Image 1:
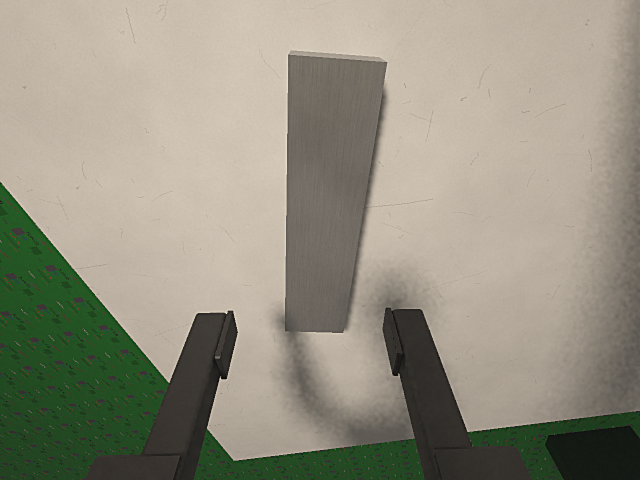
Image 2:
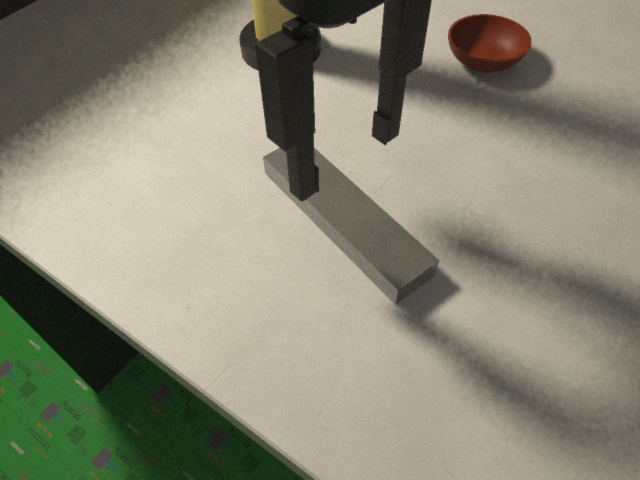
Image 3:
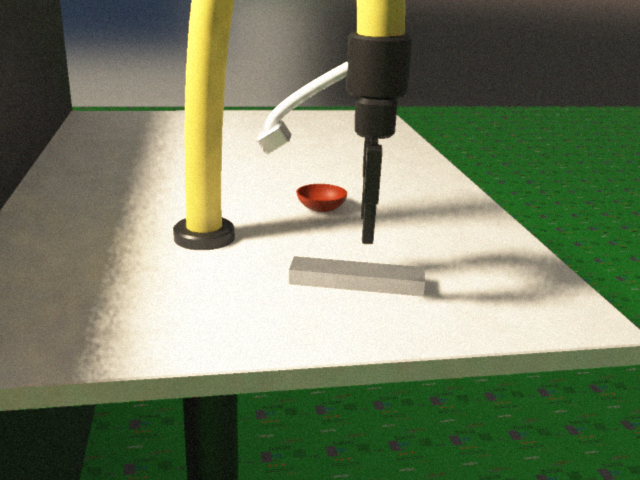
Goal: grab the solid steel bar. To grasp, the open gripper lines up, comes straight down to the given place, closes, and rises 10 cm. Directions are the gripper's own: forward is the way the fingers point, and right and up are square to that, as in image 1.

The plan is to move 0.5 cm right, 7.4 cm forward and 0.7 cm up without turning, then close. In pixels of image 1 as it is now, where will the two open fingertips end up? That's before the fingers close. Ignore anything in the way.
[264, 220] and [370, 218]

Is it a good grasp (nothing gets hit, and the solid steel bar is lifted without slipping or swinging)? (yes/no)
yes

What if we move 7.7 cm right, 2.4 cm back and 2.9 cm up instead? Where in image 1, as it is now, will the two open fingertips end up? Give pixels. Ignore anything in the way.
[441, 312] and [637, 308]

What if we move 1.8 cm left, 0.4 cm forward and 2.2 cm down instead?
[206, 346] and [340, 344]
